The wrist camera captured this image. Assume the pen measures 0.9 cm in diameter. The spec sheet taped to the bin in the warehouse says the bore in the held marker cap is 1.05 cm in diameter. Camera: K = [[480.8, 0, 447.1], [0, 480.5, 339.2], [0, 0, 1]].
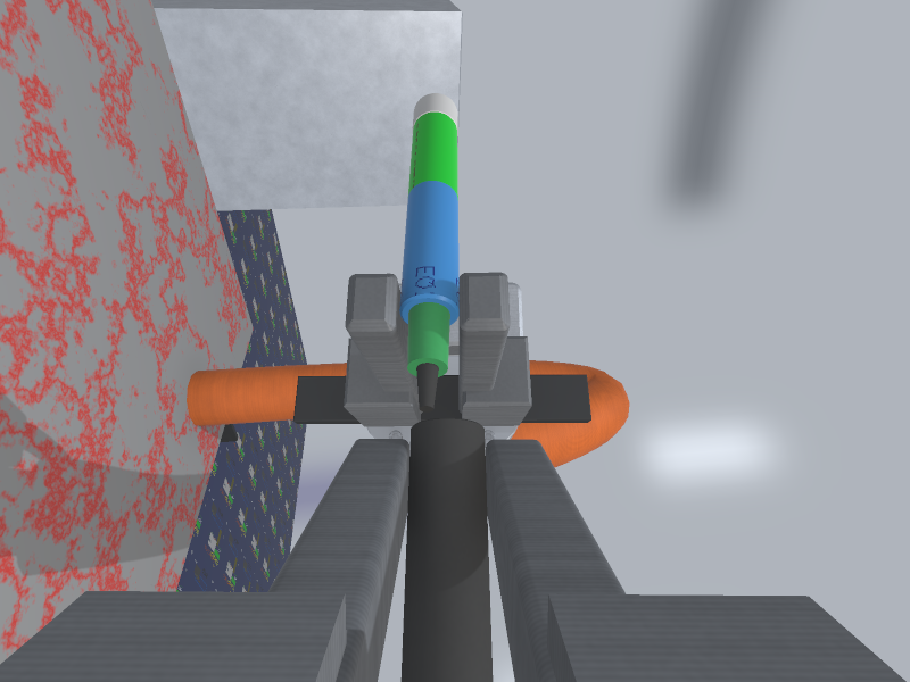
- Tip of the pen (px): x=426, y=409
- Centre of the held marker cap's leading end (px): x=447, y=428
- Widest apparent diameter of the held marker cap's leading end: 73 px
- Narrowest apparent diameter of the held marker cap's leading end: 22 px
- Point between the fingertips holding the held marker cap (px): x=447, y=469
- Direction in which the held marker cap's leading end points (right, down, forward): [0.00, -0.89, 0.46]
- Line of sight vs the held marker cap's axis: 73°
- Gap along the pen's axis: 3 mm
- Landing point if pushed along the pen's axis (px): x=447, y=412
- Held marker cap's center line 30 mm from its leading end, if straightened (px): x=446, y=611

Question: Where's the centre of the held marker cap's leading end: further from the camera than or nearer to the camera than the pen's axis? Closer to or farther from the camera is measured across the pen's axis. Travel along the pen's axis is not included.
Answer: Further

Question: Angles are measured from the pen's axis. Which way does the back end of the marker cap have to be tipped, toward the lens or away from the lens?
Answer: Toward the lens

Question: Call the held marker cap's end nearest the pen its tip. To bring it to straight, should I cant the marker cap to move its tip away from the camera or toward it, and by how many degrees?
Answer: Tip away from the camera, 7°

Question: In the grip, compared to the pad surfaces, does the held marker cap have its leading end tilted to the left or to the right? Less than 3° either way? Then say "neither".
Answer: neither
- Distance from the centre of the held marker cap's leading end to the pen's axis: 4 mm
